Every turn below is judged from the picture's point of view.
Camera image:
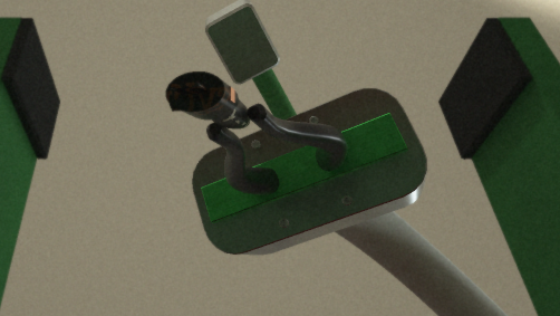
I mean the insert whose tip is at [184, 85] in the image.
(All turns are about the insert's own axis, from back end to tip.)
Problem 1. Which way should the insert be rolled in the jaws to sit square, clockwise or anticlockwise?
anticlockwise
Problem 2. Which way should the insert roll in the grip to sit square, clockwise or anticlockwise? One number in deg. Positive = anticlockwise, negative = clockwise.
+20
